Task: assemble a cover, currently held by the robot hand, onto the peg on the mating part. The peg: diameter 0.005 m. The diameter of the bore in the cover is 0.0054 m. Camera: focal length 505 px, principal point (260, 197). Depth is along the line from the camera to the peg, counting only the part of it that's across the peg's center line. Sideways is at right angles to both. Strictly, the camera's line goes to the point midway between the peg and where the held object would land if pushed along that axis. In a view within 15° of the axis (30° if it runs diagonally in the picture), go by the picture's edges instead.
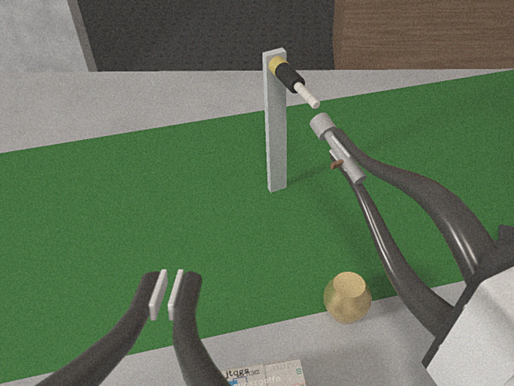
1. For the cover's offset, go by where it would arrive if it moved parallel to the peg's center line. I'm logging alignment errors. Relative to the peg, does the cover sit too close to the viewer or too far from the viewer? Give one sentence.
It sits too far from the viewer.
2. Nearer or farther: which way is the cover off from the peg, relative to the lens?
Farther
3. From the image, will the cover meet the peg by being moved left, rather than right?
No
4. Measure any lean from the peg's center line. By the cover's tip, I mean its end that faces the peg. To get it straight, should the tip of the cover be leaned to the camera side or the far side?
Lean it 17° to the far side.
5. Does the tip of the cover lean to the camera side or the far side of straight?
It leans to the camera side, by 17°.
